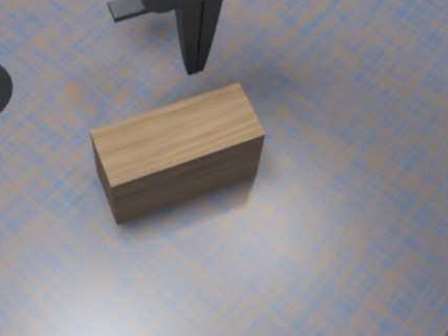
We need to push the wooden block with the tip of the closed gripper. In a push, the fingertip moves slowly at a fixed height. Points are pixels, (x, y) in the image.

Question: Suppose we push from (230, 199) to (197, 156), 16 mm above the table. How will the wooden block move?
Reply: It slides, and turns counterclockwise by about 15° (seen from above).

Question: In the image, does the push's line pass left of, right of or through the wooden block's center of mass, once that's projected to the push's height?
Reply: Right of it

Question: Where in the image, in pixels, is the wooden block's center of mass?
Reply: (177, 154)

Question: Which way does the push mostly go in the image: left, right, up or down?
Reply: up
